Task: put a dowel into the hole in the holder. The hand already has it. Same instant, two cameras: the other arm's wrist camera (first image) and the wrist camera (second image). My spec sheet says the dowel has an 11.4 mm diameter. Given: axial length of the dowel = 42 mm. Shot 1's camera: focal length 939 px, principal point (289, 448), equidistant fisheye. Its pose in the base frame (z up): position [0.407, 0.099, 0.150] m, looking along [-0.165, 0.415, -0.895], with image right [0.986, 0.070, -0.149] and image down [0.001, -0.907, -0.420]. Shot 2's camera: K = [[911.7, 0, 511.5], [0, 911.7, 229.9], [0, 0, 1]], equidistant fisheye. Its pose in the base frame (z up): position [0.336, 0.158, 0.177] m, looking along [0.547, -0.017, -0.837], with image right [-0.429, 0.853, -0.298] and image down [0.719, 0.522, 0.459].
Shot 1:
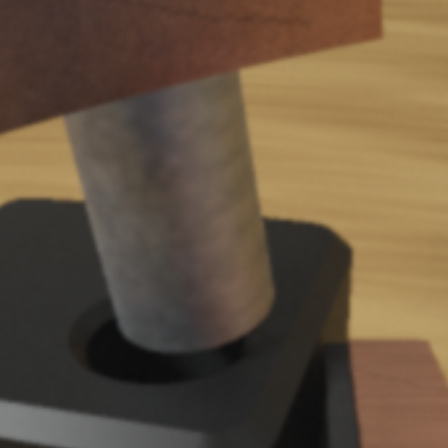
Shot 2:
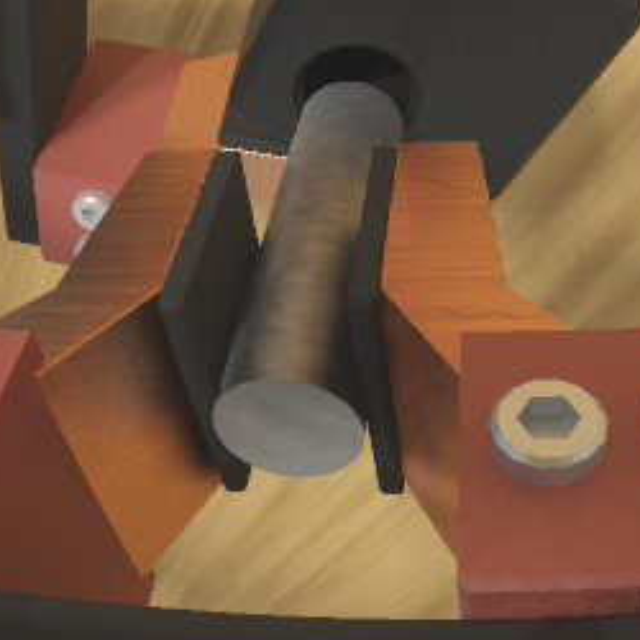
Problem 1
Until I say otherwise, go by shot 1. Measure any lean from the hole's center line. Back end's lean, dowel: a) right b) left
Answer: b
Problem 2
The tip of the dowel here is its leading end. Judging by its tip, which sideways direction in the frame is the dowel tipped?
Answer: Right
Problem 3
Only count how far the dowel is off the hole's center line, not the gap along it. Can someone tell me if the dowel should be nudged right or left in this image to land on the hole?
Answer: It should be nudged left.
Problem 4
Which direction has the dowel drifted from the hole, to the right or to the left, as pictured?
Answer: It has drifted to the right.
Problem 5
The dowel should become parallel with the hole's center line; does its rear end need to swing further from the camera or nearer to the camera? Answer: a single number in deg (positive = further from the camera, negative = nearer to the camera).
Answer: 4
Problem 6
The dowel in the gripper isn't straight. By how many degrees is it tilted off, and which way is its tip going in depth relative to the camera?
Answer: 4°, tip away from the camera
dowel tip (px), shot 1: (195, 303)
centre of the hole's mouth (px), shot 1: (164, 329)
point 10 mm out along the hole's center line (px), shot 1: (155, 204)
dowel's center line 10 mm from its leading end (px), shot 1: (169, 181)
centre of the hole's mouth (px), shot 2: (356, 97)
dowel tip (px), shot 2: (351, 127)
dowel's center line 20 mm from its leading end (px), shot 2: (326, 241)
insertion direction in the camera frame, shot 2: [-0.07, -0.72, 0.69]
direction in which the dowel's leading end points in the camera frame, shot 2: [-0.02, -0.61, 0.79]
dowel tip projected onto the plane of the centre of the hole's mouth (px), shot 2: (352, 114)
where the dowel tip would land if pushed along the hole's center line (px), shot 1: (196, 328)
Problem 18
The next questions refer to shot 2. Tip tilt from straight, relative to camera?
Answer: 8° away from the camera.
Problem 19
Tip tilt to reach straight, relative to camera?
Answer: 8° toward the camera.
